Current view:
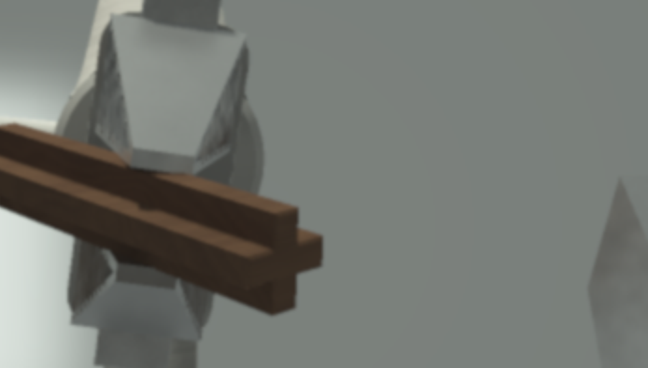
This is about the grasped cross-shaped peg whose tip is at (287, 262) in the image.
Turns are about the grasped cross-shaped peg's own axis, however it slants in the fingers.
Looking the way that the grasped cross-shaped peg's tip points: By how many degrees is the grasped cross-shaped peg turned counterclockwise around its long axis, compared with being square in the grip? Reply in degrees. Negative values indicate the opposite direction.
-11

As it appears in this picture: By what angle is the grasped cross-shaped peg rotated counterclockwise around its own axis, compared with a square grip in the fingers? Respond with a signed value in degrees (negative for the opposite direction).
11
